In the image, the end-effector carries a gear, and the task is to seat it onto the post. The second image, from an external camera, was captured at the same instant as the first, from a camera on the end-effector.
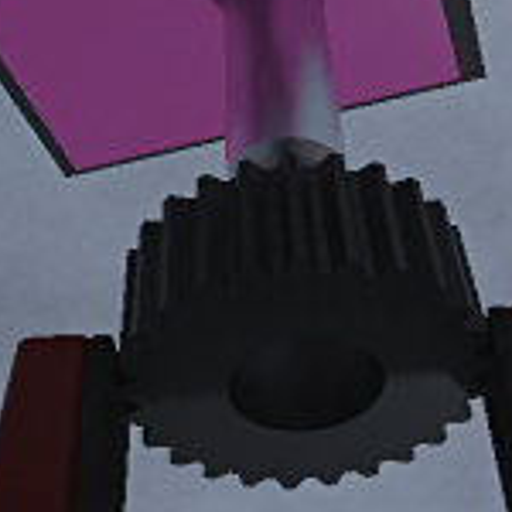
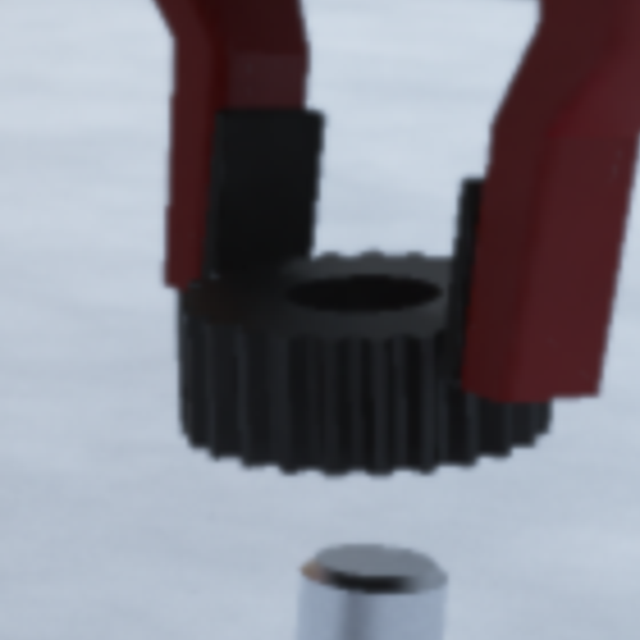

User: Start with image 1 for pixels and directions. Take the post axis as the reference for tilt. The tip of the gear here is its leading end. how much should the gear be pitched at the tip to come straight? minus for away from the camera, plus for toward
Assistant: +6°
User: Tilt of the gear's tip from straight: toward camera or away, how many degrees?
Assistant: Away, 6°
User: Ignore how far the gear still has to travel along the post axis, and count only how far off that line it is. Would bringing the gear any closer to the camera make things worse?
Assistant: Yes
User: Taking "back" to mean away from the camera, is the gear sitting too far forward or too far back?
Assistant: too far forward
